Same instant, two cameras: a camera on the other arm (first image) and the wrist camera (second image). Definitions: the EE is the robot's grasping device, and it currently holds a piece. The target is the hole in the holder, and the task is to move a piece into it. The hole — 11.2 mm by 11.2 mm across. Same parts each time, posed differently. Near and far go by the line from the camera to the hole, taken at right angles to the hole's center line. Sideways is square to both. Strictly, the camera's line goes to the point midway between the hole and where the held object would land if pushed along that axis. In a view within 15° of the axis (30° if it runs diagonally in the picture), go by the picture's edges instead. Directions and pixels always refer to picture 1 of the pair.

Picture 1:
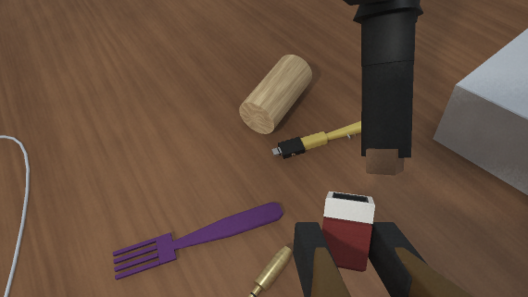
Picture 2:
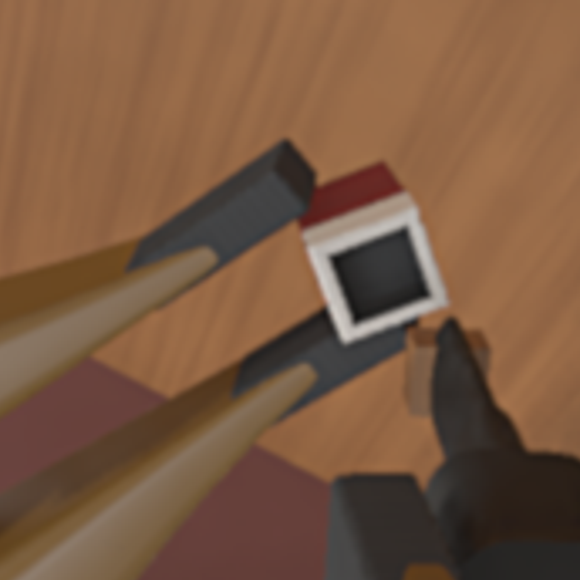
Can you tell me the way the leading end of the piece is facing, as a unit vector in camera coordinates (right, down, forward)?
[0.05, 0.98, 0.17]

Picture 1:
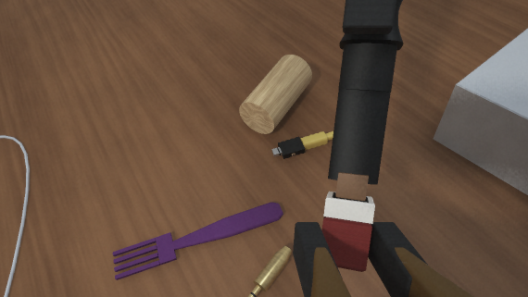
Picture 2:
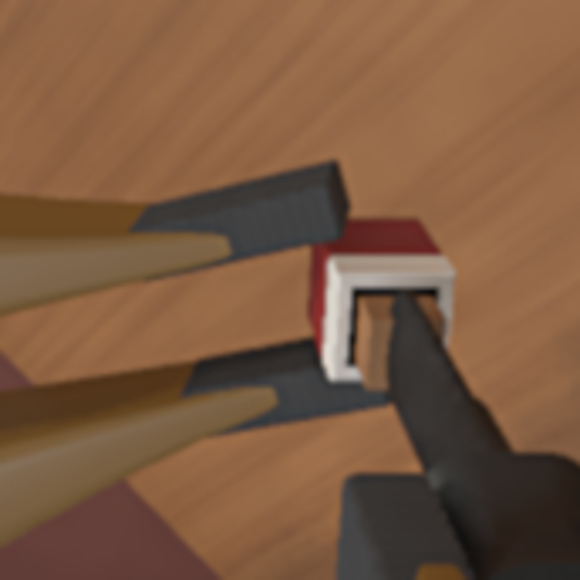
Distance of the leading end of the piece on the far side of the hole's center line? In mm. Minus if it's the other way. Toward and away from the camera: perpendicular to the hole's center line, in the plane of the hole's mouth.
0
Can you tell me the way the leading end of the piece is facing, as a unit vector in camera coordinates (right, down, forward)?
[-0.09, 0.99, 0.13]

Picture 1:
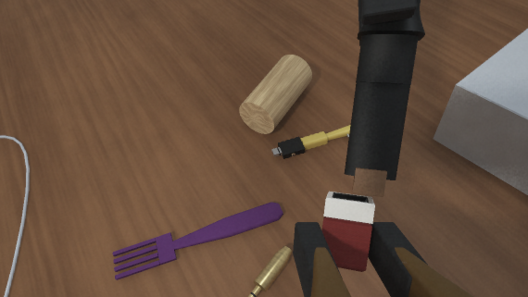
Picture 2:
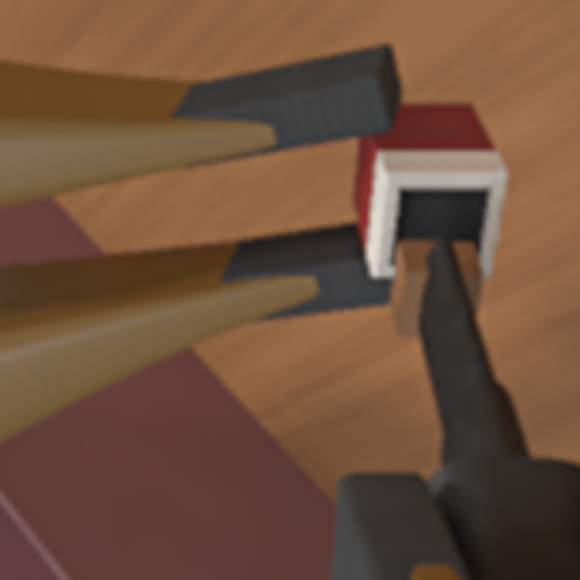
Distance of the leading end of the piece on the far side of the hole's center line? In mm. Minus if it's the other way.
-1
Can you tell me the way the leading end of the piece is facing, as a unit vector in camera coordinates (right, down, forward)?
[-0.08, 0.98, 0.17]

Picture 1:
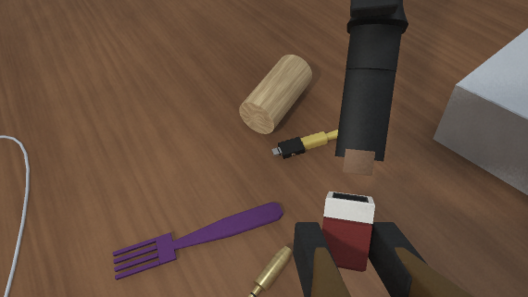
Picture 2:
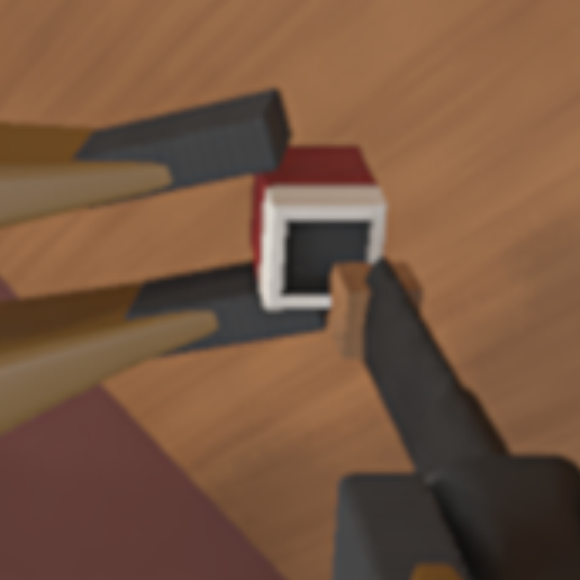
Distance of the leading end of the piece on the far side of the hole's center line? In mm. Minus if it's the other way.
4
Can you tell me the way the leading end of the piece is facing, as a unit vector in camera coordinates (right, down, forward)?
[-0.11, 0.99, 0.07]
